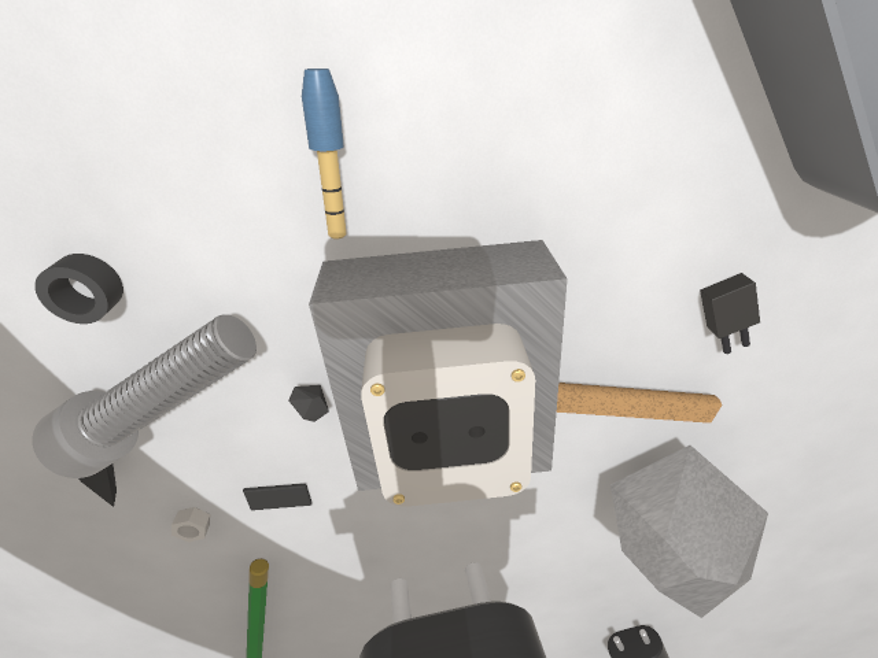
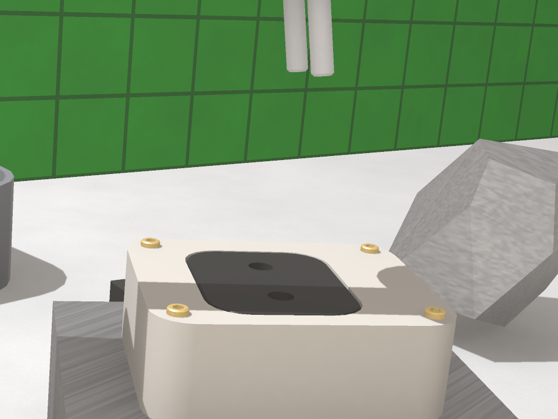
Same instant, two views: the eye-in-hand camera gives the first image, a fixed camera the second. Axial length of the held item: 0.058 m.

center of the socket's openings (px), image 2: (270, 280)
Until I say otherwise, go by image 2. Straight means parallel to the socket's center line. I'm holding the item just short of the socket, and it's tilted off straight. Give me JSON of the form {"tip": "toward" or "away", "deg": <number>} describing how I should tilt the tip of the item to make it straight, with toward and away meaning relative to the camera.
{"tip": "away", "deg": 4}
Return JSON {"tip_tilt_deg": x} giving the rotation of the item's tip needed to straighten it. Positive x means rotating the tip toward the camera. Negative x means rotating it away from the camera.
{"tip_tilt_deg": -4}
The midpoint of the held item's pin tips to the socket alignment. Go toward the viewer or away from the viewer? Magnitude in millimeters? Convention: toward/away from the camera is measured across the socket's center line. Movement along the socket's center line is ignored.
6.2 mm away
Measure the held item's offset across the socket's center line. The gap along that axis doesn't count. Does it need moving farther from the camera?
Yes.
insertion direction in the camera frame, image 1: [-0.07, -0.55, 0.84]
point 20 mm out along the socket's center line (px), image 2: (279, 189)
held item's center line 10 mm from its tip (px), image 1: (442, 612)
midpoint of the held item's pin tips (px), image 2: (309, 73)
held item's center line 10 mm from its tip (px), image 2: (306, 21)
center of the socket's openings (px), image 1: (448, 435)
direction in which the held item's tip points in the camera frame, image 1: [-0.16, -0.42, 0.89]
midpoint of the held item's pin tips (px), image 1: (435, 574)
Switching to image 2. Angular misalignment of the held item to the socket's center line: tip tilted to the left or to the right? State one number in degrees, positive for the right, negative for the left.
+9
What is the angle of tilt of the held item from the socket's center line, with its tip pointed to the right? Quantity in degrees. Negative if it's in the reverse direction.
+9
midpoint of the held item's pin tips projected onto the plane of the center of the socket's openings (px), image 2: (286, 291)
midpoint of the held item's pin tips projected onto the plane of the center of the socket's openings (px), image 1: (427, 441)
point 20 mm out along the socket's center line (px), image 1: (453, 484)
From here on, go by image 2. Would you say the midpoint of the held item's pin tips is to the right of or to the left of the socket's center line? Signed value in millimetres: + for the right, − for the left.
+3.6
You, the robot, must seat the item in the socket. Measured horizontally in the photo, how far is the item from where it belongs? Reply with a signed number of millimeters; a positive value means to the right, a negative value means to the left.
+3.6 mm
